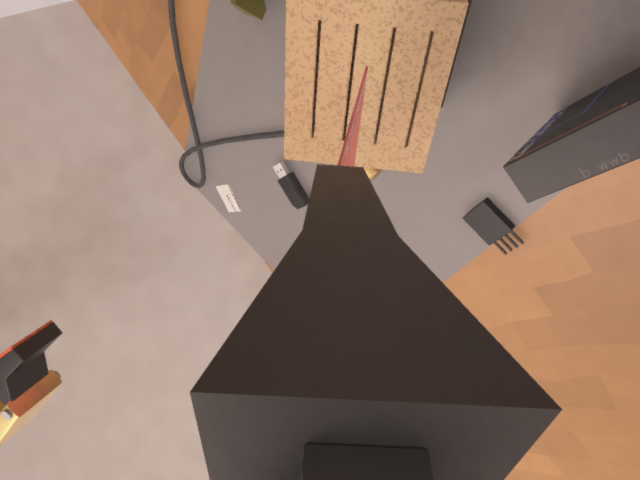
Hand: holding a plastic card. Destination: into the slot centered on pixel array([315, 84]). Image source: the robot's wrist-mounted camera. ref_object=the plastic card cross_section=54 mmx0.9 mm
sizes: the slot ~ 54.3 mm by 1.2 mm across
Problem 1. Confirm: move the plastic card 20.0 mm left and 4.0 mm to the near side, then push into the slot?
Not yet. Swing the plastic card's tail end 7 degrees right and 5 degrees to the near side, pivoting on its tip. Then make that move, and push it straight in.
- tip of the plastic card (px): [358, 127]
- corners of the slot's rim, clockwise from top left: [318, 23], [321, 23], [313, 136], [311, 136]
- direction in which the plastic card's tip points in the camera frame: [0.21, -0.74, 0.64]
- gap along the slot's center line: 23.4 mm
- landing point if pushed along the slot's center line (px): [360, 98]
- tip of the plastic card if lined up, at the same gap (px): [310, 112]
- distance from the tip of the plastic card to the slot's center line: 20.4 mm
